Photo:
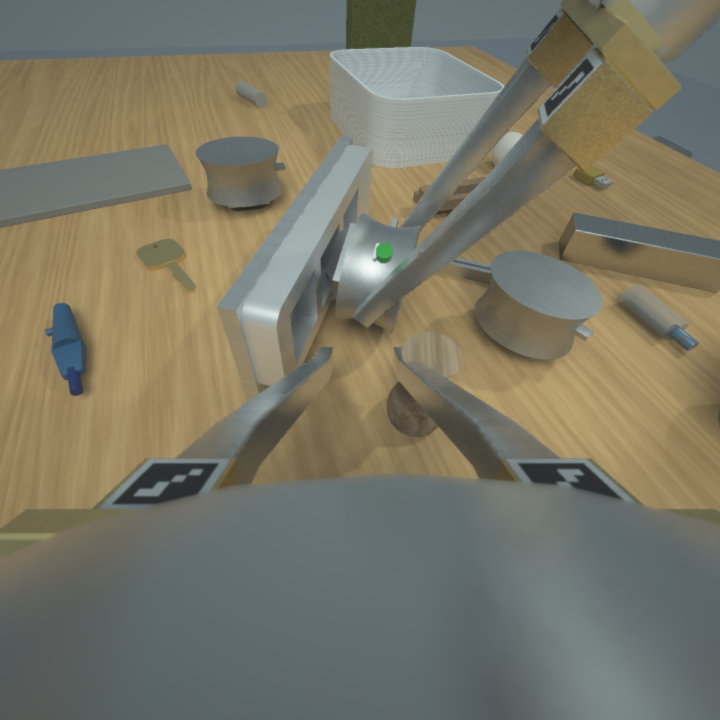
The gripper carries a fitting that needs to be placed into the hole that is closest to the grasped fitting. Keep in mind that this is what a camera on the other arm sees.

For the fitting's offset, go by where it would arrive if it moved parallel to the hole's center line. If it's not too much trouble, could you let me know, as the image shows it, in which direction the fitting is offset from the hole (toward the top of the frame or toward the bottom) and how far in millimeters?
Toward the top of the frame, 2 mm
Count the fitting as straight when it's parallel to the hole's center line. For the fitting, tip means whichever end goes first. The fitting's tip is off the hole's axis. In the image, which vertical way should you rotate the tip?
Down
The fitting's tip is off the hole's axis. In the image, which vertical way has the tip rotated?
Up
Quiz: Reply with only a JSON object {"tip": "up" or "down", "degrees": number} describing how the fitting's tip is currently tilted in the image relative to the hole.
{"tip": "up", "degrees": 2.5}
